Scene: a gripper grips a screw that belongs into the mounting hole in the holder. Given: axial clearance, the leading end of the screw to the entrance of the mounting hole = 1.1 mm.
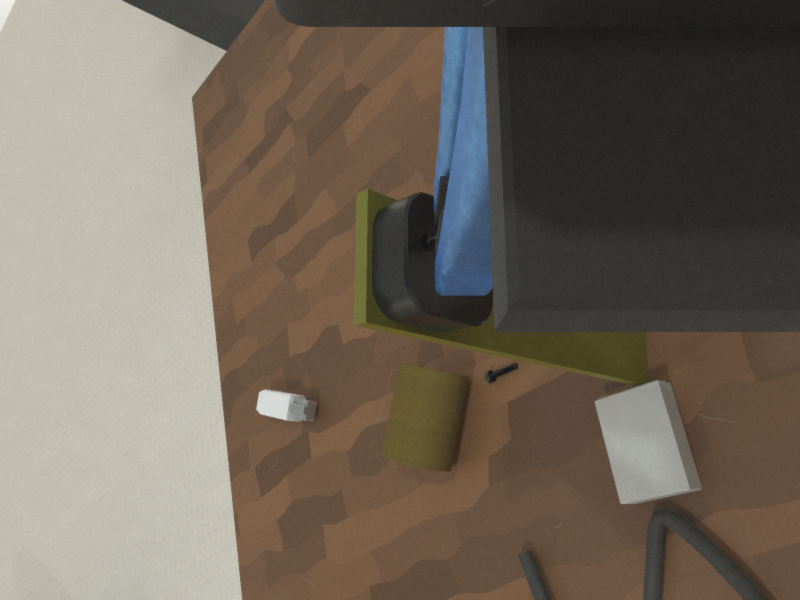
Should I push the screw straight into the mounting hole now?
Yes. It's lined up and straight, so push it straight in.
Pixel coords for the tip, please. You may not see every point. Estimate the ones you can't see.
(430, 242)
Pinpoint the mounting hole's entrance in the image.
(427, 243)
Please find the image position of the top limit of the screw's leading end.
(429, 236)
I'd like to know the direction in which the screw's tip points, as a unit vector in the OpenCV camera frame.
[-0.69, 0.17, 0.70]
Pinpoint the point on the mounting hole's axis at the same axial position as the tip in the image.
(430, 241)
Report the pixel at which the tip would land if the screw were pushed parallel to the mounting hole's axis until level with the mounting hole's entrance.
(427, 243)
